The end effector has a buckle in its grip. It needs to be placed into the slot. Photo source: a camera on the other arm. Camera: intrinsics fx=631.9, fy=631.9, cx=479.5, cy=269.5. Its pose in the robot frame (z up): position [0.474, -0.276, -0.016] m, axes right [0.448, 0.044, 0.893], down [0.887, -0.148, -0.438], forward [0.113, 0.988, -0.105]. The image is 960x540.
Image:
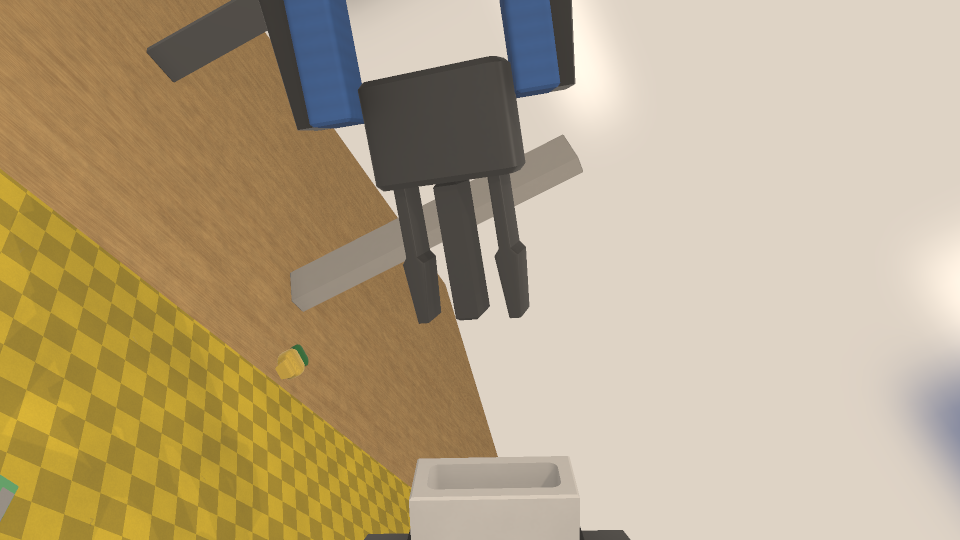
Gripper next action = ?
Swing the buckle's back end 8° right, pivoting on its tip. Roll it 18° counterclockwise, as seen from its back end. Shift the buckle 2.8 mm right and 8.4 mm to the near side. Then push it straight in.

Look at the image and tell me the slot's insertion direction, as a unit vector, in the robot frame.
[0.90, 0.07, -0.43]

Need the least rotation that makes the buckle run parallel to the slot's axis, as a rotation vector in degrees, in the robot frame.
[0, 8, 0]

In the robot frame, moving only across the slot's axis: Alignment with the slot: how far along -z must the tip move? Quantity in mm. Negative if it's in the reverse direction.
-2.6

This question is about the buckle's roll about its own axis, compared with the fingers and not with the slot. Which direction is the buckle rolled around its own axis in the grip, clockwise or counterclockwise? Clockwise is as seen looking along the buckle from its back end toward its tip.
clockwise
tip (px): (473, 315)
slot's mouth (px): (493, 475)
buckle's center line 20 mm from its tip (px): (454, 202)
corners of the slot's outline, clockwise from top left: (430, 464), (556, 462), (562, 487), (426, 489)
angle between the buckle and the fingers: 0°
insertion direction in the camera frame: [0.02, 0.98, 0.22]
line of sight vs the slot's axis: 59°
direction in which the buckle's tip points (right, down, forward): [0.16, 0.97, 0.21]
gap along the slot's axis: 26.3 mm
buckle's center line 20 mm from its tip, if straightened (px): (470, 201)
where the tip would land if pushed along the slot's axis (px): (477, 451)
